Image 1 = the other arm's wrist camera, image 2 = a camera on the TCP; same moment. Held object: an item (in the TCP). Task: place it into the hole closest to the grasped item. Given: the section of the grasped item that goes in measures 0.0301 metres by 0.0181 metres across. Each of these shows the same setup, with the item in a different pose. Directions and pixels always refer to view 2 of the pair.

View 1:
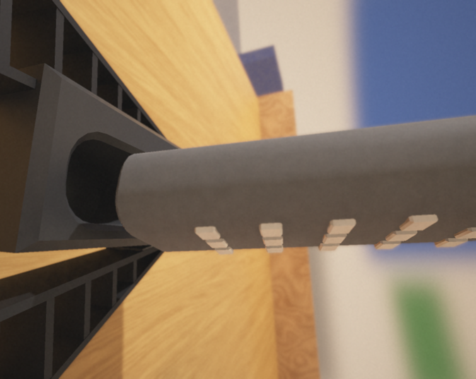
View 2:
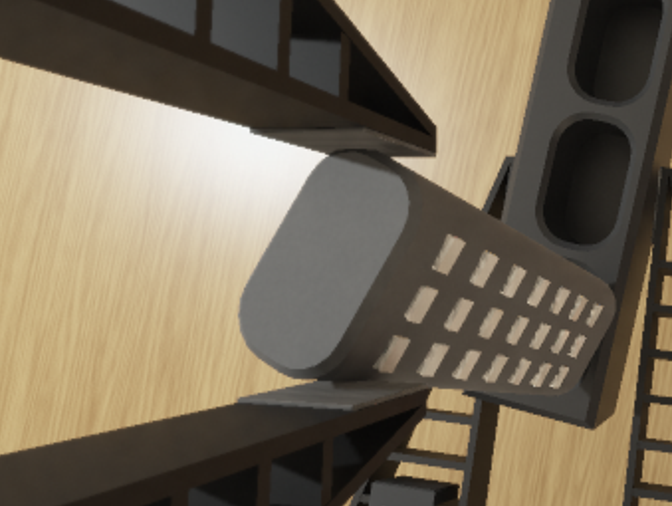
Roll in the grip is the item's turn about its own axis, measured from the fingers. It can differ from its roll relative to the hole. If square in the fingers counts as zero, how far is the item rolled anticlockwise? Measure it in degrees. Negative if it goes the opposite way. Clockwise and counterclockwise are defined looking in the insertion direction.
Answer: -26
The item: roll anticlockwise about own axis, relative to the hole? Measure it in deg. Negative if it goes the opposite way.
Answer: -15
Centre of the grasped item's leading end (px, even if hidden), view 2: (565, 332)
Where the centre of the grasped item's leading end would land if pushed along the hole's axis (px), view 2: (573, 330)

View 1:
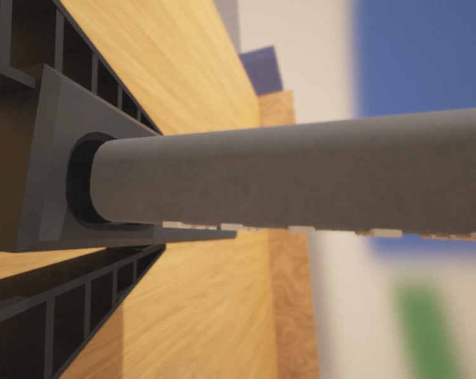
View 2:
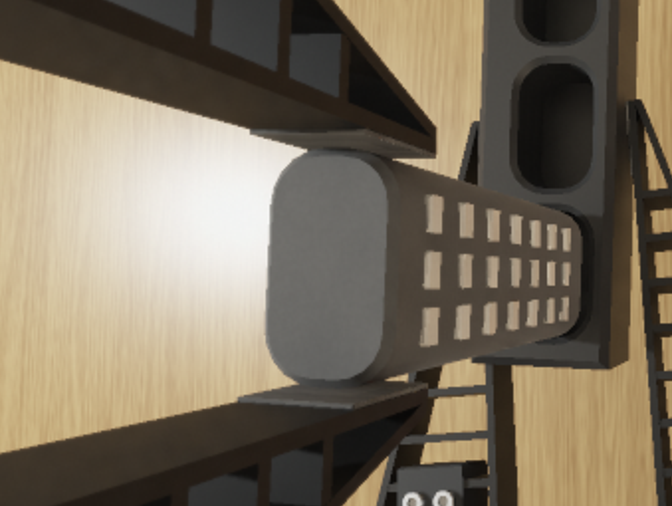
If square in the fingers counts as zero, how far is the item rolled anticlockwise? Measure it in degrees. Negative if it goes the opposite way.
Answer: 0
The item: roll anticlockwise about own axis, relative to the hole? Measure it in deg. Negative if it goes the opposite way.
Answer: 0
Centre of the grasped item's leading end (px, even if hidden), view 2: (545, 273)
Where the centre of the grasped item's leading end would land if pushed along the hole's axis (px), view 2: (548, 273)

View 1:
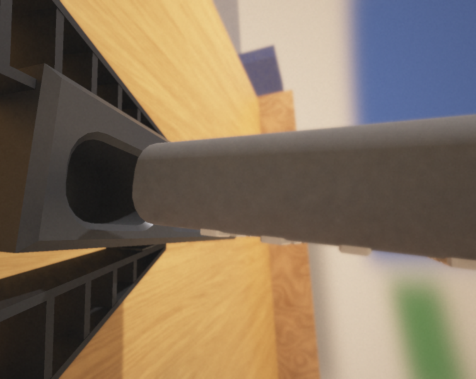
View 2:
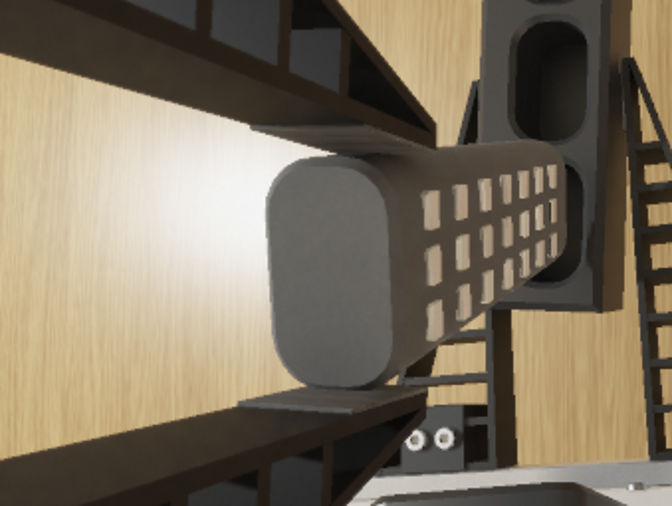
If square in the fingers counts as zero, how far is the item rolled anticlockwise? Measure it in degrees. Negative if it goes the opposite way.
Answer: 0
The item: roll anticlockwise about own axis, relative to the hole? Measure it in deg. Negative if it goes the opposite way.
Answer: 0
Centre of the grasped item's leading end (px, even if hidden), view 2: (530, 203)
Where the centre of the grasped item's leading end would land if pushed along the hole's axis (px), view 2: (546, 207)

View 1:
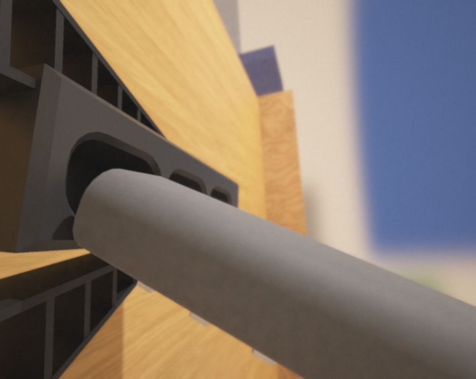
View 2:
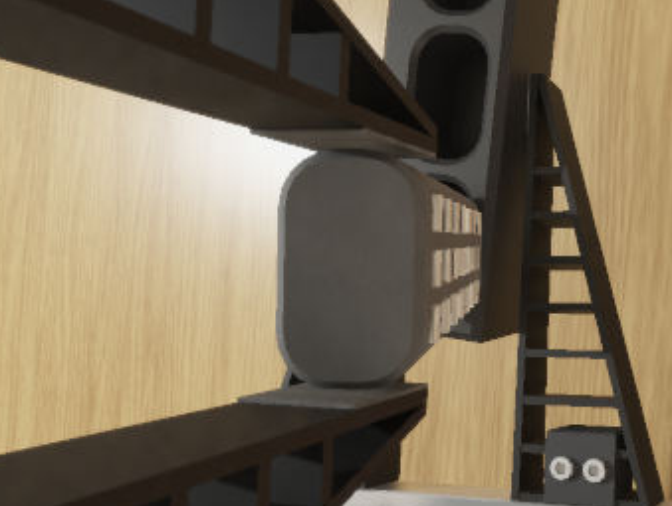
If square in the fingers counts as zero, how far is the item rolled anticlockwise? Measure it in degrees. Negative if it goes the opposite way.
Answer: 1
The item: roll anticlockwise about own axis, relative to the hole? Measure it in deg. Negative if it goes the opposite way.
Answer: 6
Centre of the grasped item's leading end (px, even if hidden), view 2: (443, 255)
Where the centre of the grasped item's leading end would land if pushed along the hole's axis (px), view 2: (449, 255)

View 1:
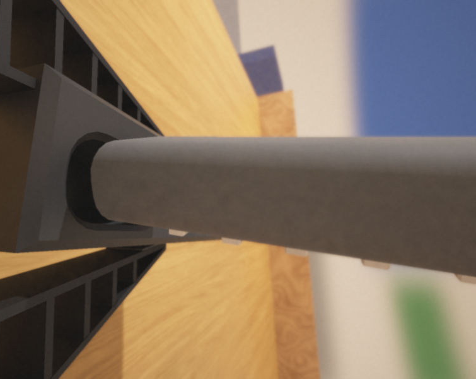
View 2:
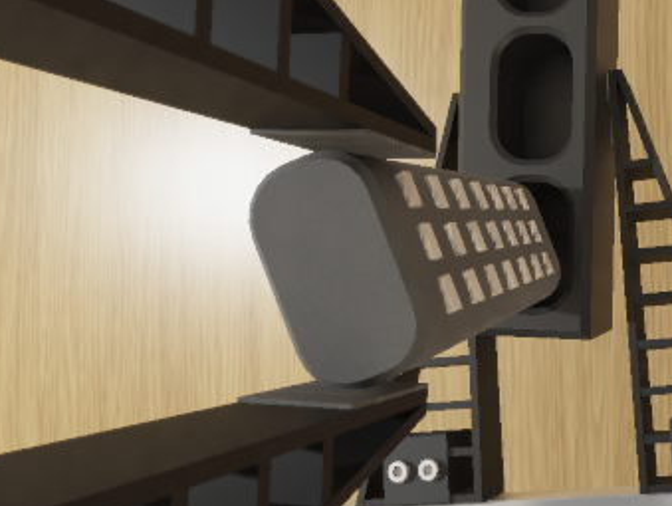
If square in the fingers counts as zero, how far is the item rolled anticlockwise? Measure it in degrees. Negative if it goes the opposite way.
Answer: 23
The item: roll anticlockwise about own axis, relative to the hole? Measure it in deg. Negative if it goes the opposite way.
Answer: 22
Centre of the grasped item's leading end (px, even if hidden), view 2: (513, 244)
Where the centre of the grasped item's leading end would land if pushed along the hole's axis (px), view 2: (517, 244)
